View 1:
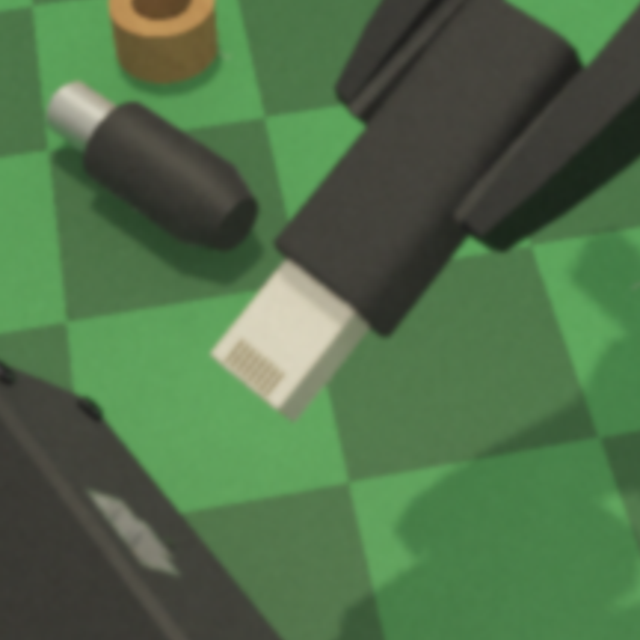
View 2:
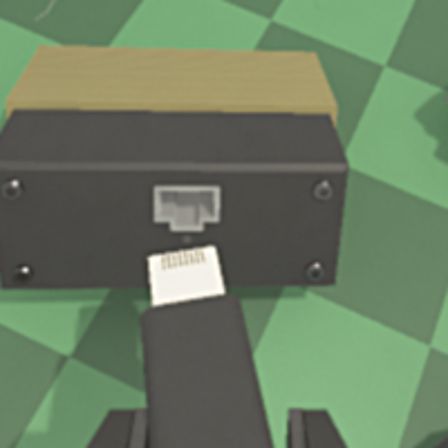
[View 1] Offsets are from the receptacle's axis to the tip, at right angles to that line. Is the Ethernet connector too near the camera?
Yes

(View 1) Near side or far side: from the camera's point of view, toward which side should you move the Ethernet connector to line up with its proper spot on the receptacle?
Far side

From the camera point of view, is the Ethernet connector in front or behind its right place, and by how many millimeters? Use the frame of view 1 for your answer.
In front, 1.4 mm

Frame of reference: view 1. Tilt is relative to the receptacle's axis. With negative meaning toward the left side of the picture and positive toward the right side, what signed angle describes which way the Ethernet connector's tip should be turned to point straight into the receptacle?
-3°

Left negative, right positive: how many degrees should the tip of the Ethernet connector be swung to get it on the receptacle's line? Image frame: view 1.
-3°

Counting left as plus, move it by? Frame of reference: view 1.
-0.6 mm

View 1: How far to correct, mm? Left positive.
-0.6 mm

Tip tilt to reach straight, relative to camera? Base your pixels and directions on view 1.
9° away from the camera.
